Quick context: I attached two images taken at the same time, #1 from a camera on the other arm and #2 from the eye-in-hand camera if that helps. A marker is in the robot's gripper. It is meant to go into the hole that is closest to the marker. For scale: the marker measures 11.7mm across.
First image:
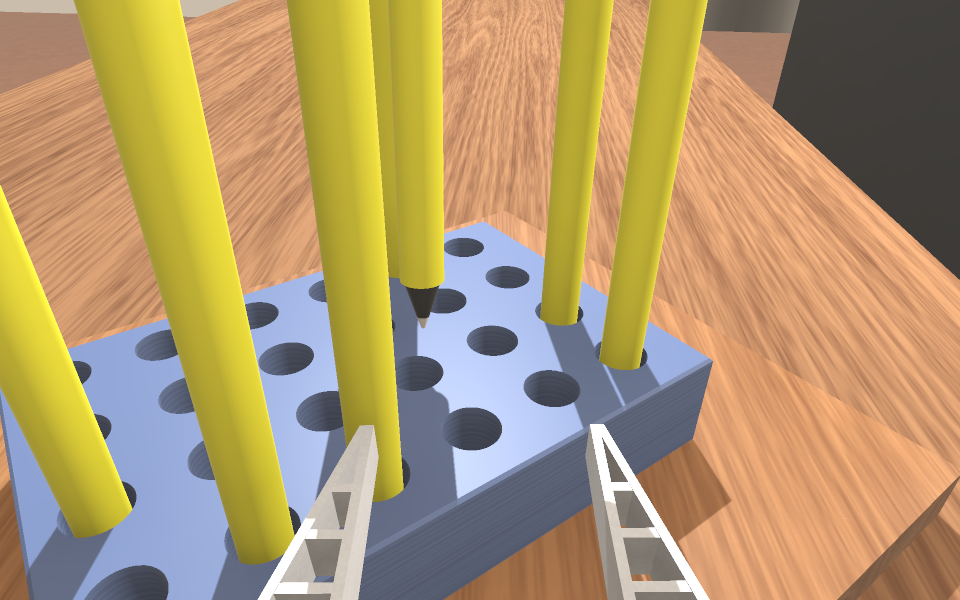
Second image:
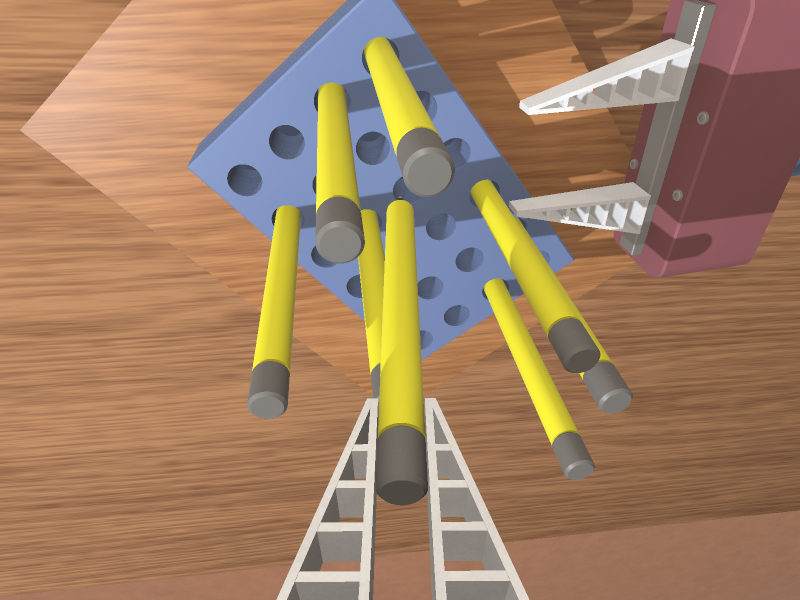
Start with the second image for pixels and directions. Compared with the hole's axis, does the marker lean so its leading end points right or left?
Right
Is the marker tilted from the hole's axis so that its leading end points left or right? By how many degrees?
Right, 7°
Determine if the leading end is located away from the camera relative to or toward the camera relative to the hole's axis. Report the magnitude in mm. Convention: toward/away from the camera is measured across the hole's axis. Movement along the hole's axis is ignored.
Toward, 3.3 mm
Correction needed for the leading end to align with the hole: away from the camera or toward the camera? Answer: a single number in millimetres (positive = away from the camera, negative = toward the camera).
3.3
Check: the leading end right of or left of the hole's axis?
Left
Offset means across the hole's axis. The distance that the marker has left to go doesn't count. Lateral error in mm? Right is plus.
-4.9 mm
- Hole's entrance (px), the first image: (415, 372)
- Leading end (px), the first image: (423, 327)
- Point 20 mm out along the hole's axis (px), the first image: (412, 312)
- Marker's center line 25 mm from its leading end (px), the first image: (421, 241)
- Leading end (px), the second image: (400, 197)
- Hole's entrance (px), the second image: (408, 190)
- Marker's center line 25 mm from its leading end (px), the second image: (400, 224)
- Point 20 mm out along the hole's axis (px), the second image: (415, 209)
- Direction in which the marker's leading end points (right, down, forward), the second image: [0.00, -0.60, 0.80]
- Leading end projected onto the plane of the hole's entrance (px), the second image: (397, 187)
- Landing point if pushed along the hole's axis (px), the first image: (424, 360)
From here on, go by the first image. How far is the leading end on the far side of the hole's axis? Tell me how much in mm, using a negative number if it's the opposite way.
5.3
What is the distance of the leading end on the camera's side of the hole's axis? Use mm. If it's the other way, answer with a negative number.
-5.3
